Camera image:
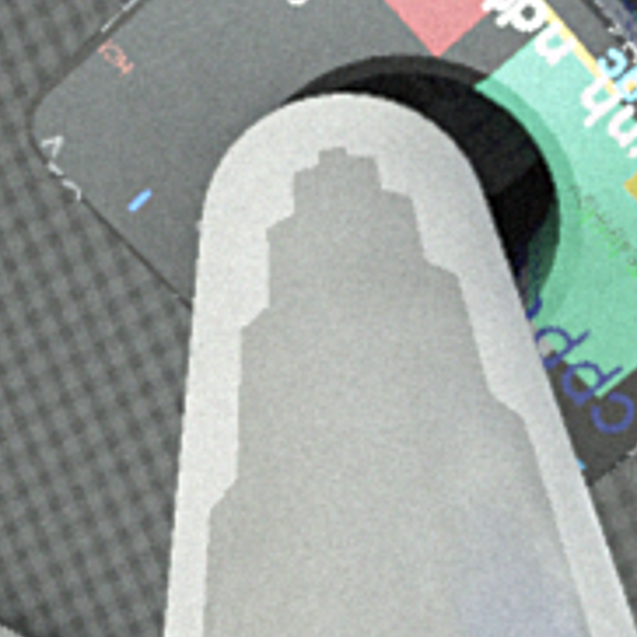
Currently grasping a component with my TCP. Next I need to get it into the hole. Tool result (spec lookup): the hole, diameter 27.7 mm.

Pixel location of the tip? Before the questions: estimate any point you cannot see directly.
(346, 231)
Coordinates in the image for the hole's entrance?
(410, 226)
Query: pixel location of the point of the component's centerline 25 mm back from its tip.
(357, 321)
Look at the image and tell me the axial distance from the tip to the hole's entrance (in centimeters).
0.15 cm
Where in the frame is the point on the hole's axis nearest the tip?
(409, 231)
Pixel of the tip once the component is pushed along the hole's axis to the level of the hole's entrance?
(347, 227)
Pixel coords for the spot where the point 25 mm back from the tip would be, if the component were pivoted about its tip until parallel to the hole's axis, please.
(318, 320)
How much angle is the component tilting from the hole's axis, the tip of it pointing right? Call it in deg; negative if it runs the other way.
-7
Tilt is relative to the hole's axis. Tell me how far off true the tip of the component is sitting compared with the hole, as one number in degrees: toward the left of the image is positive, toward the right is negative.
7°
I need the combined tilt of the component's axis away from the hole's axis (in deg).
7 deg
